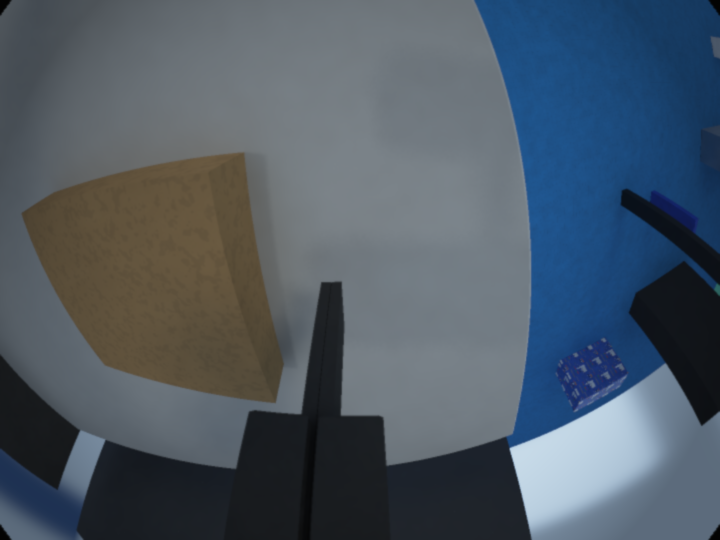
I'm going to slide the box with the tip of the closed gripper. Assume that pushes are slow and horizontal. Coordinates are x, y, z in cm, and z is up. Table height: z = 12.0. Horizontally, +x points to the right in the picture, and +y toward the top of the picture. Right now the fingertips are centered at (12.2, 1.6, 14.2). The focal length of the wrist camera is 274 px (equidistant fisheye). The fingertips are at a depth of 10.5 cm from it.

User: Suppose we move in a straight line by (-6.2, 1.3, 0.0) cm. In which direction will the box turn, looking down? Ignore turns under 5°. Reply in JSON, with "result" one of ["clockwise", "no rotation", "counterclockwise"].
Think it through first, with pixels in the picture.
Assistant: The push goes from (333, 303) to (184, 277).
In the picture, it goes mostly left.
The center of mass is at (138, 296). Projected to the push's height, it's at (131, 304).
The push's line passes above the center of mass.
Pushing left, above the center of mass, turns it counterclockwise.
Answer: {"result": "counterclockwise"}
